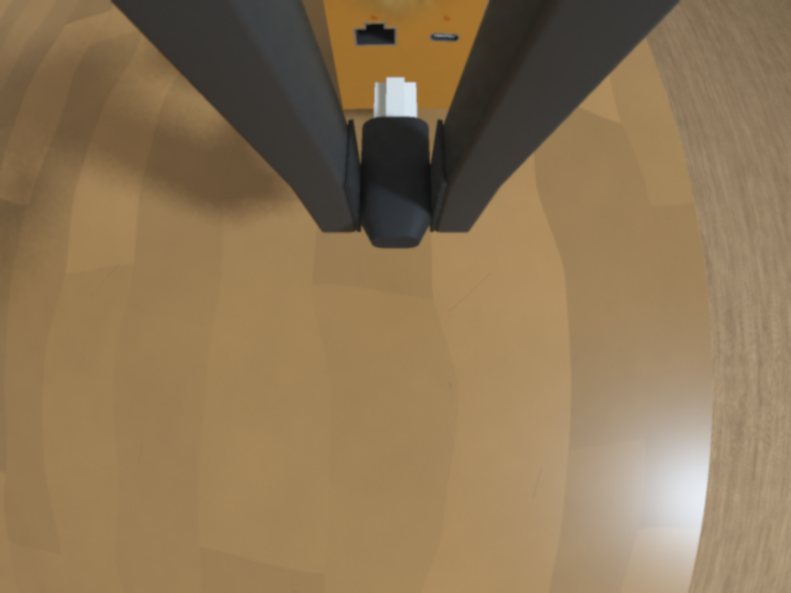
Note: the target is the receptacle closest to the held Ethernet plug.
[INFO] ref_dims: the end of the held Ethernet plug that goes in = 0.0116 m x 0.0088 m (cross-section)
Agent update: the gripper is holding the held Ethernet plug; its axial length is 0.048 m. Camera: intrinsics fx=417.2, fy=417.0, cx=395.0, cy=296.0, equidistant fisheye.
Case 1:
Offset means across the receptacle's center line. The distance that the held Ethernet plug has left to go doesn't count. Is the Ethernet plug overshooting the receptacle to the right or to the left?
right
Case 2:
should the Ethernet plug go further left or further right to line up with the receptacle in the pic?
further left
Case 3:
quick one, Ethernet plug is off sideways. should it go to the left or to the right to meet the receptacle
to the left
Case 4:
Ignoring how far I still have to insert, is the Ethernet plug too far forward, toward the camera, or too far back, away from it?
It's too far back.
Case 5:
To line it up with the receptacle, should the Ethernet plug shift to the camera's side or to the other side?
the camera's side
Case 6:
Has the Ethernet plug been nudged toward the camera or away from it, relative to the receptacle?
Away from it
